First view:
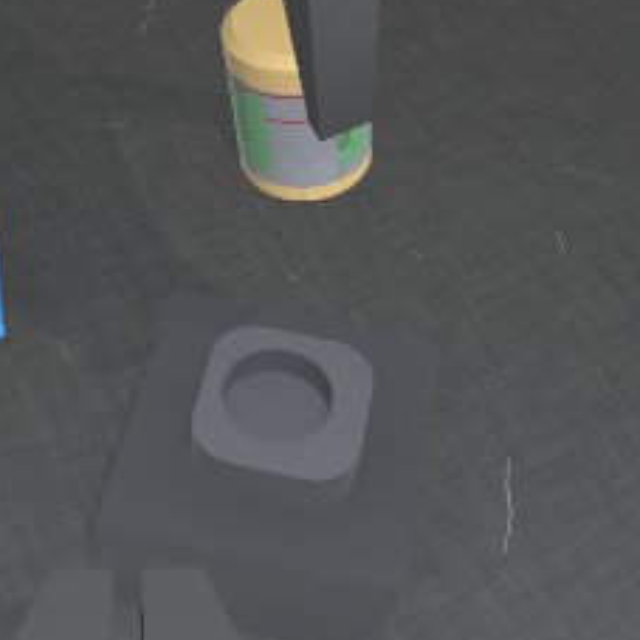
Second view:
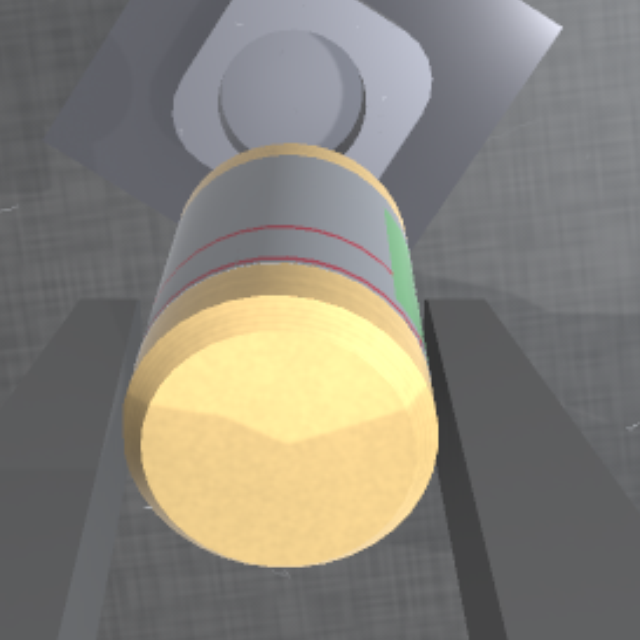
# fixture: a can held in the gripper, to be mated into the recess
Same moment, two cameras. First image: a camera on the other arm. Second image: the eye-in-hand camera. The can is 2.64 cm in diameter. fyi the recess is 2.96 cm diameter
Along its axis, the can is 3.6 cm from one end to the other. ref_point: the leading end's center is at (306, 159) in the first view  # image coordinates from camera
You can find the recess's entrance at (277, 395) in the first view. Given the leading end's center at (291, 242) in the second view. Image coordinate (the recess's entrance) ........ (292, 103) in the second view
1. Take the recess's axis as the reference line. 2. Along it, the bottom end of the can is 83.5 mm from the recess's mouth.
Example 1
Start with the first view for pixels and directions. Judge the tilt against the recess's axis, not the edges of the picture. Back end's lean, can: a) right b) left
b
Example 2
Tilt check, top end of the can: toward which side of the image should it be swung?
Right
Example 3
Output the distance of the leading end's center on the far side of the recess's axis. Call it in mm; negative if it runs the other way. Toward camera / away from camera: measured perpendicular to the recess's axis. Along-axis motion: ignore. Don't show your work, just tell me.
+1
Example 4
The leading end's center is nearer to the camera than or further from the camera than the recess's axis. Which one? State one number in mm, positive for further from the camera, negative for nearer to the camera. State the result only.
+1
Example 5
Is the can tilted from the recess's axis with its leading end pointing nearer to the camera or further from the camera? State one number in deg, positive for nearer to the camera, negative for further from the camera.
-2
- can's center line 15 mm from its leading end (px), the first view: (301, 104)
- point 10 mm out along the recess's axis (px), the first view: (280, 373)
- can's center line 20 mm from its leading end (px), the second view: (285, 339)
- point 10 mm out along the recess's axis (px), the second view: (292, 113)
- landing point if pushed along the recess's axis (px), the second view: (287, 102)
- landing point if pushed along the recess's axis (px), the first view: (276, 392)
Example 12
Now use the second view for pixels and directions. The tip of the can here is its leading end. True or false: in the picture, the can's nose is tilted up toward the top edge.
True
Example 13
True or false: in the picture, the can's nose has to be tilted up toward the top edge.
False
